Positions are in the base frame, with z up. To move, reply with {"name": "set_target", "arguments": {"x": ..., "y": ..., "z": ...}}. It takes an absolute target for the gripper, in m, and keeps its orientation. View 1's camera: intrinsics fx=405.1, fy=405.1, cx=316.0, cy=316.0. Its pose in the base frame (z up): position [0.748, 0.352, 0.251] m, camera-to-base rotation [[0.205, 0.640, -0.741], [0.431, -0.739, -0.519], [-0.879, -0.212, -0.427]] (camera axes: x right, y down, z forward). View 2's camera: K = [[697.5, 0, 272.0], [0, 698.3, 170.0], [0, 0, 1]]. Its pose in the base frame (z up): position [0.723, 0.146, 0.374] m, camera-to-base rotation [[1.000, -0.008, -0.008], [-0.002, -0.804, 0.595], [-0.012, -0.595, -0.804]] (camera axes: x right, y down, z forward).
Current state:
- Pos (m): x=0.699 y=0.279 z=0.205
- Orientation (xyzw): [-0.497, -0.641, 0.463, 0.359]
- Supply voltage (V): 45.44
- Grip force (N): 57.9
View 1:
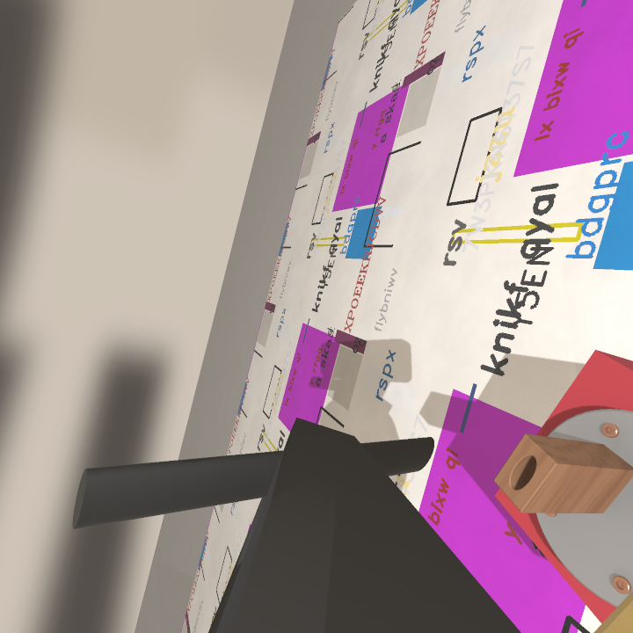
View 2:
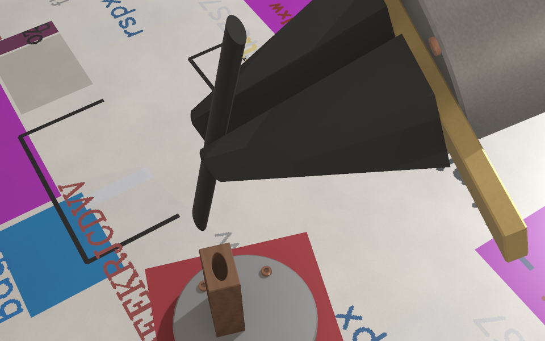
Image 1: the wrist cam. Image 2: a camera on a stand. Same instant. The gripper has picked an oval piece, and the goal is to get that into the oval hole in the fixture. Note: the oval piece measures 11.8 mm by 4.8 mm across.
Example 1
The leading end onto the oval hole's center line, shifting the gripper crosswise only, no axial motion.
{"name": "set_target", "arguments": {"x": 0.703, "y": 0.280, "z": 0.205}}

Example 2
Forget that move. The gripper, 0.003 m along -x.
{"name": "set_target", "arguments": {"x": 0.696, "y": 0.279, "z": 0.205}}
